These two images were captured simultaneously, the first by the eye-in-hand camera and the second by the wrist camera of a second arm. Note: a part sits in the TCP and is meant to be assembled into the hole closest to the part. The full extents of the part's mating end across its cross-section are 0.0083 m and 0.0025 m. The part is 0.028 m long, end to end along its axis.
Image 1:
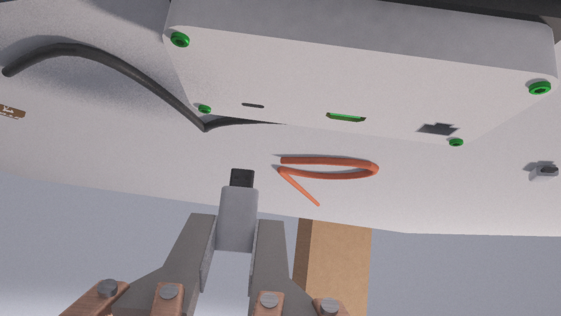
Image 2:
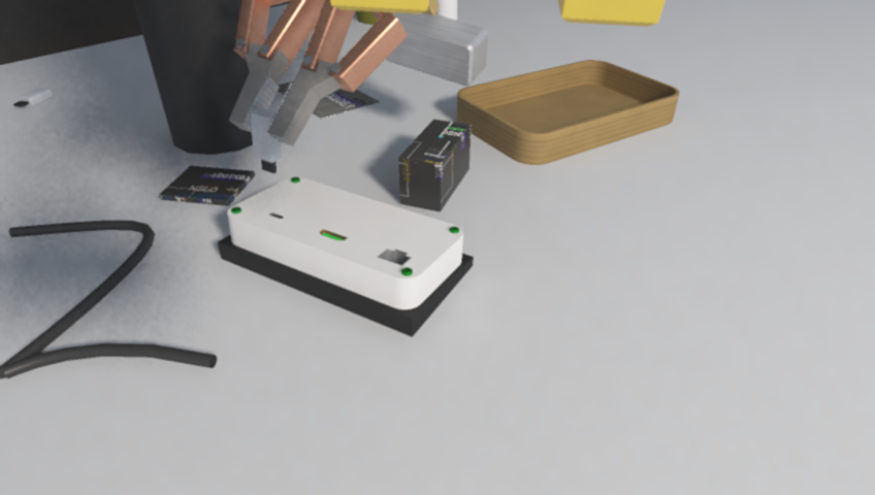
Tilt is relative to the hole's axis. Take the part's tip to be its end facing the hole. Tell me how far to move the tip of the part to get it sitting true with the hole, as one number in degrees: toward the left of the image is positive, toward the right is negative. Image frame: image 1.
-2°

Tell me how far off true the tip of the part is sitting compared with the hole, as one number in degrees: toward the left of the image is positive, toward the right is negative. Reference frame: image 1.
2°

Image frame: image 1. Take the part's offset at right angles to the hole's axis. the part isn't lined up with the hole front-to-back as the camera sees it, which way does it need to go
forward, toward the camera
